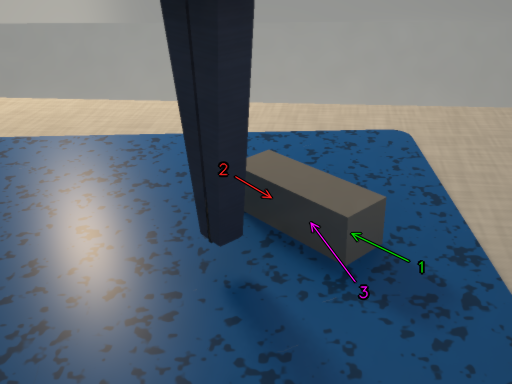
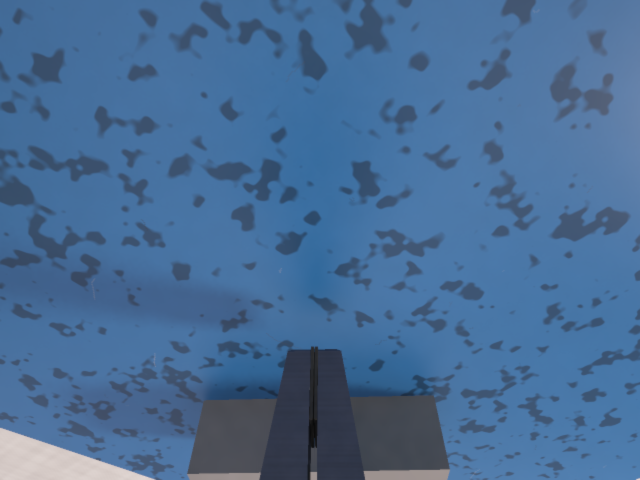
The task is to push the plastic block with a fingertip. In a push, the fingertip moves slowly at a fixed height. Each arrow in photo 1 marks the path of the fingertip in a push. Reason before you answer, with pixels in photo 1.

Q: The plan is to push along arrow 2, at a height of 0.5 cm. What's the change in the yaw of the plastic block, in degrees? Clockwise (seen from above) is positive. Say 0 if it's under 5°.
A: Center of mass: (302, 201)
Path: (235, 176) to (271, 197)
The line of the push goes through the center of mass.
That leaves almost no lever to turn it.
Answer: 0
